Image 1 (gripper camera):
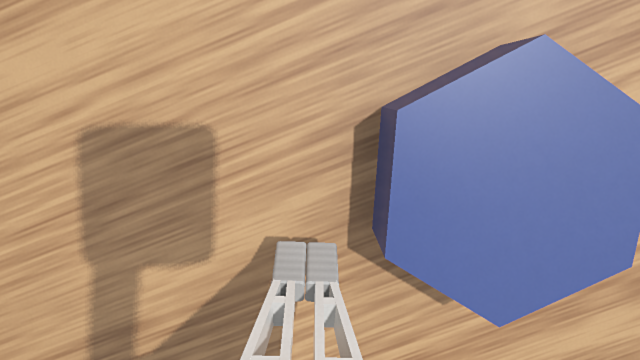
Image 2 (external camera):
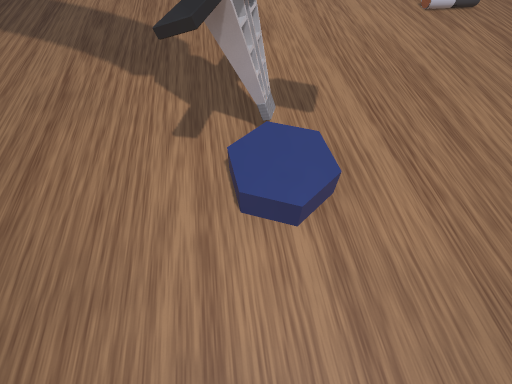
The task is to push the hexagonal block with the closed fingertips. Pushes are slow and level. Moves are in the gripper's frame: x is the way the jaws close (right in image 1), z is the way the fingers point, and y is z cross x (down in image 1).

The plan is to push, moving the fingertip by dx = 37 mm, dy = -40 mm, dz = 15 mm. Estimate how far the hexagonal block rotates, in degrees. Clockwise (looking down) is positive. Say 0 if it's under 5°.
24

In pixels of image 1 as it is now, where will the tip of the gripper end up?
(451, 106)

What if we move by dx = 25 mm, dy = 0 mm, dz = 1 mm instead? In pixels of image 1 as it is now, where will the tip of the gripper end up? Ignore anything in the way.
(390, 250)

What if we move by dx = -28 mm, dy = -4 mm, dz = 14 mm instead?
(218, 206)

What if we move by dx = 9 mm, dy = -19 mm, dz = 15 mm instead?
(339, 167)

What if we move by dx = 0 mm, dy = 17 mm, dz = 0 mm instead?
(304, 290)
